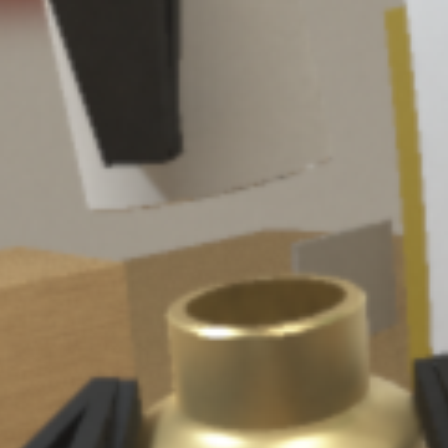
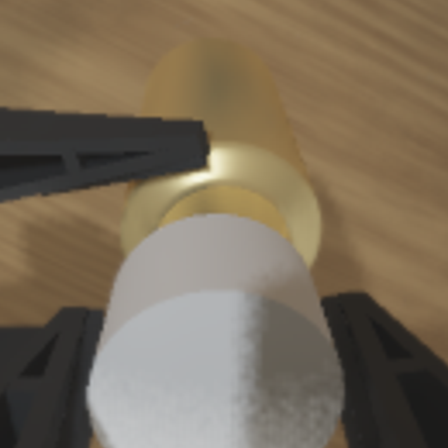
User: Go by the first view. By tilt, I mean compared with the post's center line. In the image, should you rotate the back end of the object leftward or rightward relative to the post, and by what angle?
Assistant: Rightward, 6.3°

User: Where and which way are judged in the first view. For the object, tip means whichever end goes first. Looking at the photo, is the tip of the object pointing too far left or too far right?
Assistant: It's pointing too far right.

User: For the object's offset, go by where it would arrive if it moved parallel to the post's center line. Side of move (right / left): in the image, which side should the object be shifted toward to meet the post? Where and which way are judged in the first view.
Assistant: Right

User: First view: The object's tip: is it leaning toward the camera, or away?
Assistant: toward
